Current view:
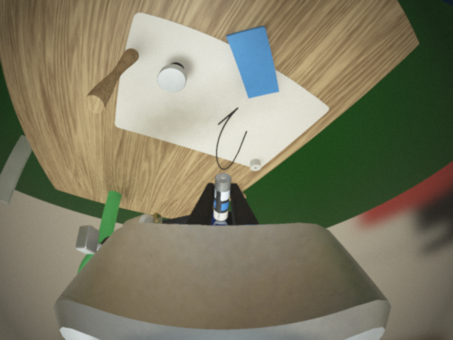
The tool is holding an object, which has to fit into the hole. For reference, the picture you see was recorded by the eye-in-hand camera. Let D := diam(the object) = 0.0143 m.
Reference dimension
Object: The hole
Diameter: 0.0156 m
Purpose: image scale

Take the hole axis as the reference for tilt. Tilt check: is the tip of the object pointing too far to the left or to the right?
left
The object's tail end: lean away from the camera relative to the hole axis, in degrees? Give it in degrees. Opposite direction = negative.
17.2
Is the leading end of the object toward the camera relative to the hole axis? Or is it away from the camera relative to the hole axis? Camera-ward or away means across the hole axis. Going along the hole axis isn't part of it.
away
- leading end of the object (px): (220, 216)
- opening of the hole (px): (220, 224)
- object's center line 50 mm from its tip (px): (223, 177)
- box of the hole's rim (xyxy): [213, 217, 227, 230]
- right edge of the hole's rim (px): (227, 224)
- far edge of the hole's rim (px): (220, 217)
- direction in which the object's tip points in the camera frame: [-0.05, 0.82, 0.58]
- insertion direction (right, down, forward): [-0.01, 0.61, 0.79]
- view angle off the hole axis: 21.8°
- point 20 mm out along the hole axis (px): (220, 216)
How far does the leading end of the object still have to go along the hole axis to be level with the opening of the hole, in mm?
Hard to tell from this far: probably 0 to 13 mm. A closer look would help.
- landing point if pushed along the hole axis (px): (220, 219)
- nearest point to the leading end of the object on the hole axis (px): (220, 221)
